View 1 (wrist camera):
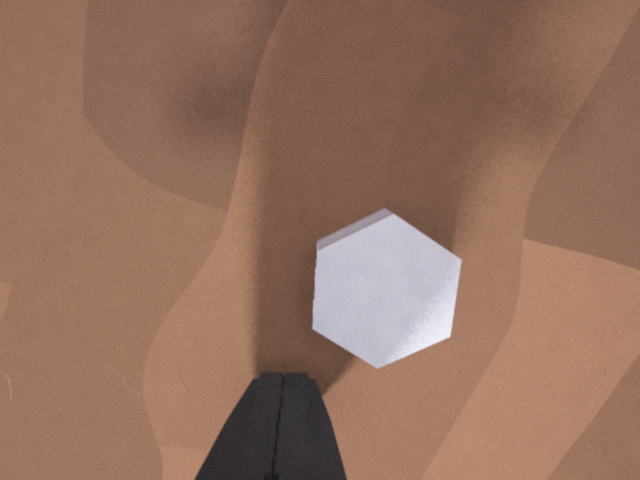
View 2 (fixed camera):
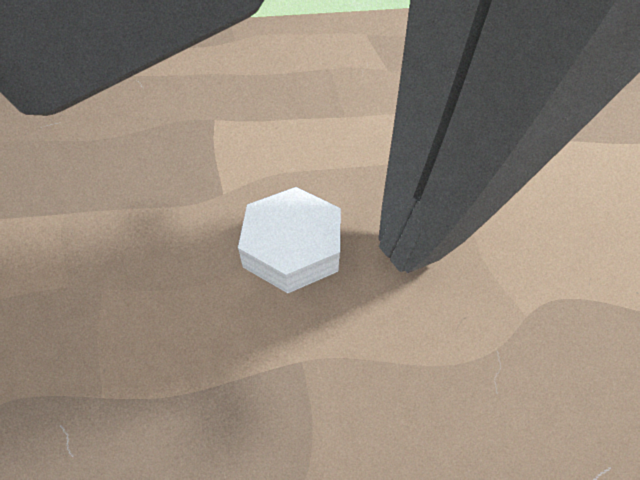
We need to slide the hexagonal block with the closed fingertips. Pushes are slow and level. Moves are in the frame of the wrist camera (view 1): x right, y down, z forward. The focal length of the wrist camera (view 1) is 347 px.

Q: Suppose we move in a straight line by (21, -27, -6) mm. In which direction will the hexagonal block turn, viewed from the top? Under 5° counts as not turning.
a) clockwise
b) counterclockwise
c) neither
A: c

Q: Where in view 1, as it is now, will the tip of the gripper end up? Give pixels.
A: (351, 316)
